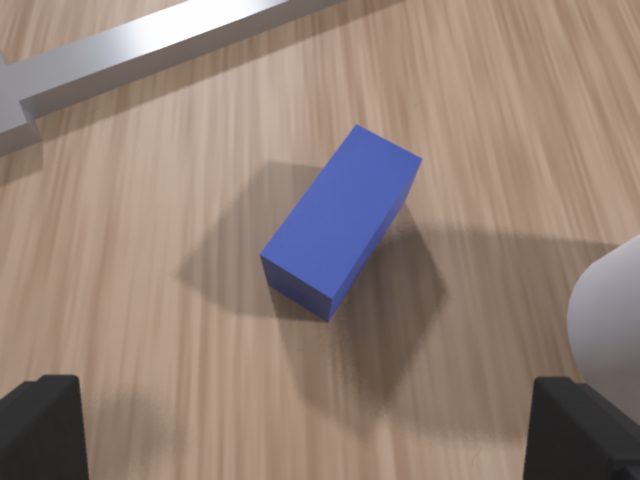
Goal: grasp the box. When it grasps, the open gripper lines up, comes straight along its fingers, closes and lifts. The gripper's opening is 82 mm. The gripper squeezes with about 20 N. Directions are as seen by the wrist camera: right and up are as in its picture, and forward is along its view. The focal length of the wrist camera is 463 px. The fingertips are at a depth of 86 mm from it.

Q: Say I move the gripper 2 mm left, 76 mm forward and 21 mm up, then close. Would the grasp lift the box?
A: No.

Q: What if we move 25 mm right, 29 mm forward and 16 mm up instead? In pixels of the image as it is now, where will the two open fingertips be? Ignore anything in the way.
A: (246, 319) and (576, 321)

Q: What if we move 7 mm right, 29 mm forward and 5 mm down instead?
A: (172, 400) and (501, 401)
